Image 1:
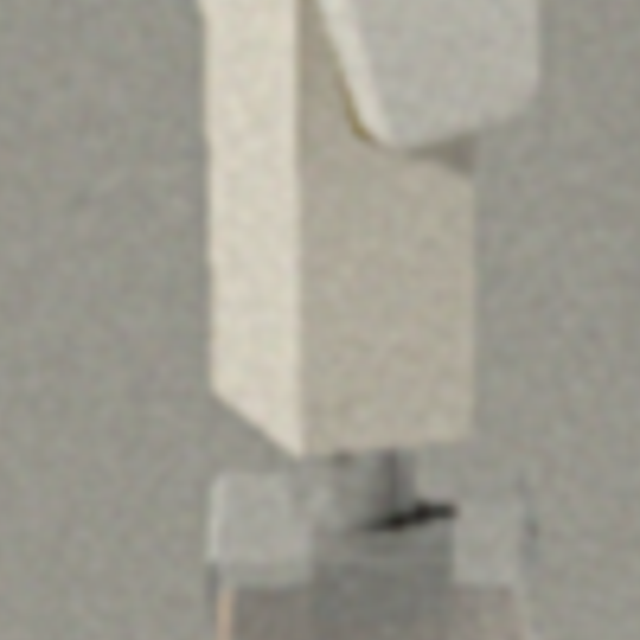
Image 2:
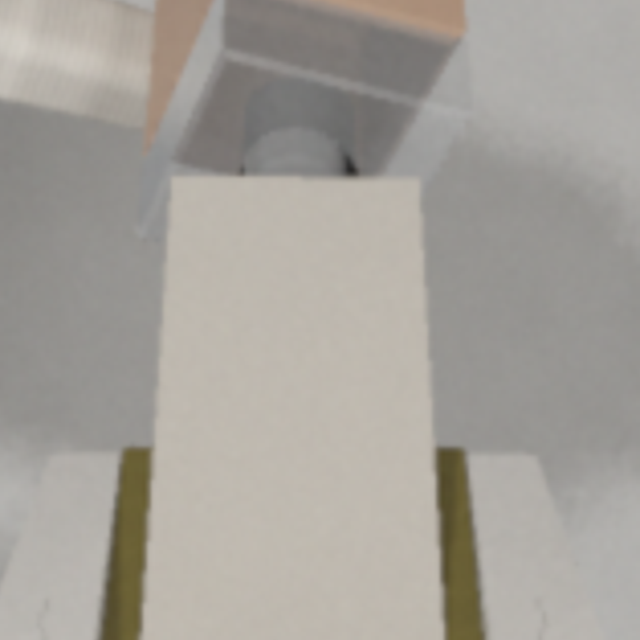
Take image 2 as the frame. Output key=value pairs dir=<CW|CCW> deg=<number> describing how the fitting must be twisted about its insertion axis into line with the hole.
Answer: dir=CW deg=19

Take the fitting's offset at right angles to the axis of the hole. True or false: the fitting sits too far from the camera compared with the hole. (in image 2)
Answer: False

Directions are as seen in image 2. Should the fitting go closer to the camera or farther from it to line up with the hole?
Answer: Farther
